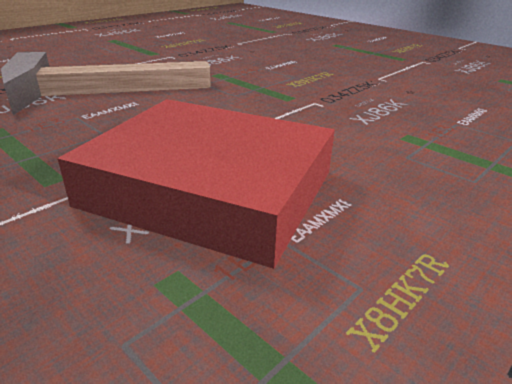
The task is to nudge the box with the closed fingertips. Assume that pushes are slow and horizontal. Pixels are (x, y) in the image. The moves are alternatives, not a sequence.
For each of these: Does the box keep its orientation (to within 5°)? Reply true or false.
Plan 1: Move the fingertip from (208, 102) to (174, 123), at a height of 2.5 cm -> false
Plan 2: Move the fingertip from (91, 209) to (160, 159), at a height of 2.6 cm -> false
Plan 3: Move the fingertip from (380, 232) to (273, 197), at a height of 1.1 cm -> true
